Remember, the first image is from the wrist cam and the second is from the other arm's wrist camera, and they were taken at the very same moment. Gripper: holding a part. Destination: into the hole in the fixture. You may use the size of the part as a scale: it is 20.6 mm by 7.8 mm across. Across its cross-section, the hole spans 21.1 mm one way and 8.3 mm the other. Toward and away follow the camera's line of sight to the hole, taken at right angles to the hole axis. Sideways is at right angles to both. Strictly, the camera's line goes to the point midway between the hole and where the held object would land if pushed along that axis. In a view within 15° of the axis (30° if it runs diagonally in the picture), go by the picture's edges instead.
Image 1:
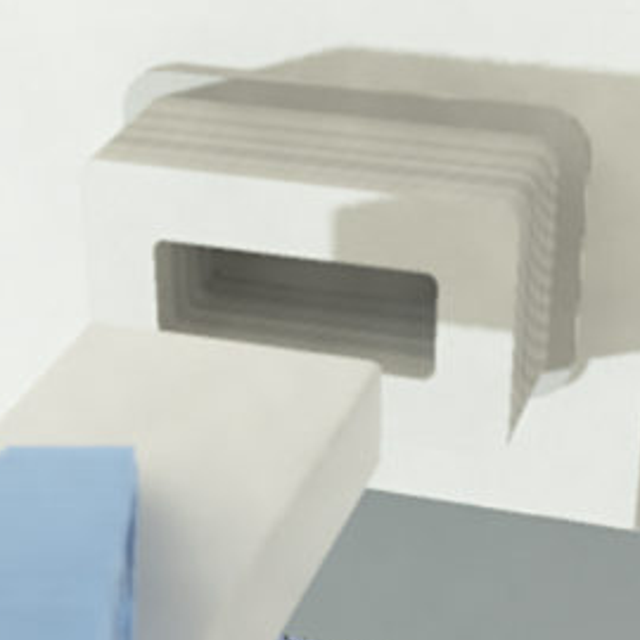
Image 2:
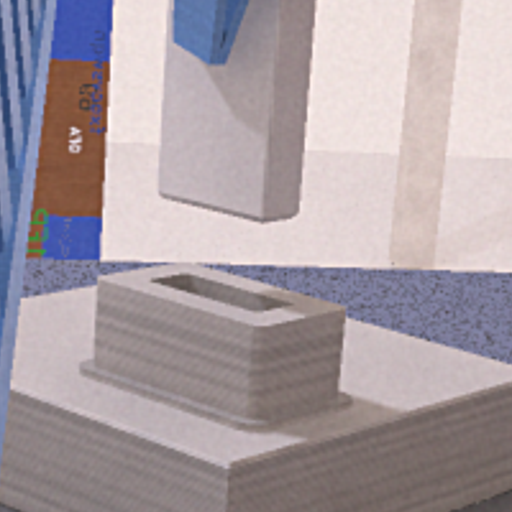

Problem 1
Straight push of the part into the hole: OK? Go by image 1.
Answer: Yes. It's lined up and straight, so slide it straight in.
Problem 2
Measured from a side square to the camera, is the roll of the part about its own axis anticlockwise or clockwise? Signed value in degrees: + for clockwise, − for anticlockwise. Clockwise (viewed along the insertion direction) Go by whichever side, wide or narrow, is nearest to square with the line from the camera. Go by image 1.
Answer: -33
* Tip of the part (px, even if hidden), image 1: (236, 387)
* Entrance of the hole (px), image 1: (293, 309)
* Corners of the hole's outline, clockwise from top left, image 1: (152, 238), (438, 274), (435, 382), (158, 342)
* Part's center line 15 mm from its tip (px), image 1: (152, 500)
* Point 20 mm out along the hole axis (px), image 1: (194, 444)
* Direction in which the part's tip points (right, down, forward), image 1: [0.32, -0.54, 0.78]
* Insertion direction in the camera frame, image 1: [0.32, -0.54, 0.78]
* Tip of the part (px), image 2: (226, 208)
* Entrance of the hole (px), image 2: (220, 292)
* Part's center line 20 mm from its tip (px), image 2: (236, 64)
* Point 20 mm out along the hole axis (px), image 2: (230, 151)
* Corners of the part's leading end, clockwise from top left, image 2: (161, 198), (192, 194), (292, 219), (262, 223)
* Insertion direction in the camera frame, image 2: [-0.08, 0.94, 0.33]
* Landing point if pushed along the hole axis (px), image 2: (220, 292)
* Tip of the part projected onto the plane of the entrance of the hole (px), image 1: (293, 310)
